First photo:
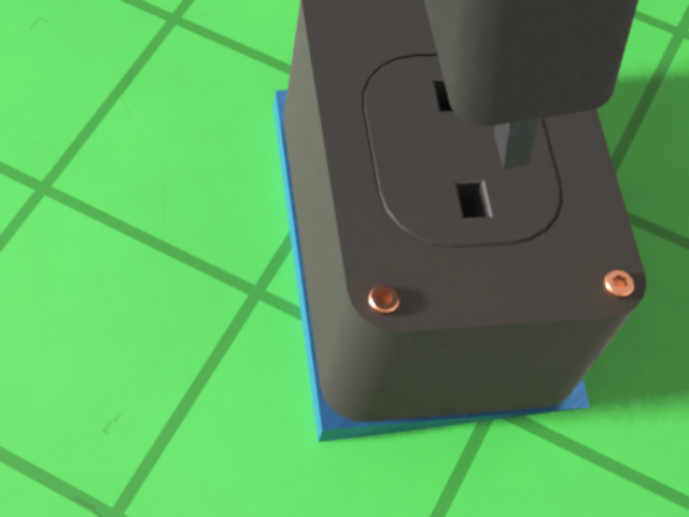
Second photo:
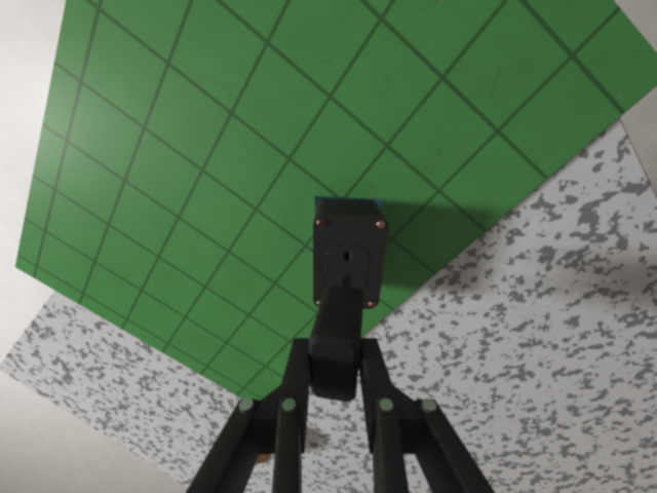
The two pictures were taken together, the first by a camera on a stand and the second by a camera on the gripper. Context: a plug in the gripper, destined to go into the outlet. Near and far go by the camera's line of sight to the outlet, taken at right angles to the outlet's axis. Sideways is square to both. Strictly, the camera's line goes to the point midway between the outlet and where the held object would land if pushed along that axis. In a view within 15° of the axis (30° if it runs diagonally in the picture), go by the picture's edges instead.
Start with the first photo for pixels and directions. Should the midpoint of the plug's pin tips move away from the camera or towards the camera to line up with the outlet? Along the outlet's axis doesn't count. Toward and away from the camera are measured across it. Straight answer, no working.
away

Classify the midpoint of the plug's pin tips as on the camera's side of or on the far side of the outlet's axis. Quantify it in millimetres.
4.8 mm to the camera's side

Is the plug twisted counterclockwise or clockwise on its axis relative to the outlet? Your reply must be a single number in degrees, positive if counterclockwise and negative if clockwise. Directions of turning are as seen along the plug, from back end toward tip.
1

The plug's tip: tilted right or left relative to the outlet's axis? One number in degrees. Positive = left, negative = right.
-8

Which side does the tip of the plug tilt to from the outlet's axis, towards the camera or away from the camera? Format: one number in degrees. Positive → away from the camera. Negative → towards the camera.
5

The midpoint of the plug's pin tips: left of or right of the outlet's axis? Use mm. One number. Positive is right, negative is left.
2.2

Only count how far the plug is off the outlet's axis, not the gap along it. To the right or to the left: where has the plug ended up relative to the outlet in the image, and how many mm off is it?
To the right, 2.2 mm

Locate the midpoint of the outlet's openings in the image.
(461, 145)

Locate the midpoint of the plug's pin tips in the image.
(495, 93)

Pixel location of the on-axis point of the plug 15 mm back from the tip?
(503, 31)

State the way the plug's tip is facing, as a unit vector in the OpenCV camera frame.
[0.04, 0.47, 0.88]

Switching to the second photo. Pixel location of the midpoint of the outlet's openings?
(346, 270)

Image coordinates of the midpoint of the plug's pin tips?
(347, 293)

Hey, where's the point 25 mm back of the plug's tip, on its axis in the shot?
(342, 319)

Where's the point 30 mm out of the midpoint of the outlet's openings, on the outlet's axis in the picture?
(349, 294)

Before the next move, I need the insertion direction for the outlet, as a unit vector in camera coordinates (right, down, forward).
[0.00, -0.43, 0.90]

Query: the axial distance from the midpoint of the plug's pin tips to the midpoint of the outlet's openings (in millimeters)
21.7

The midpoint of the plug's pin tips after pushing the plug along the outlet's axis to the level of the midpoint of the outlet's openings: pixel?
(345, 276)

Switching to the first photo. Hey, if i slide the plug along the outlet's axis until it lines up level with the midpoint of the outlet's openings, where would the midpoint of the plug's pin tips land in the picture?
(465, 170)

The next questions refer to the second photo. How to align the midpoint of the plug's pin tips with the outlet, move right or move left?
right

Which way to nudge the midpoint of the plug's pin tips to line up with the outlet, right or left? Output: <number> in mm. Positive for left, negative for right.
-1.1
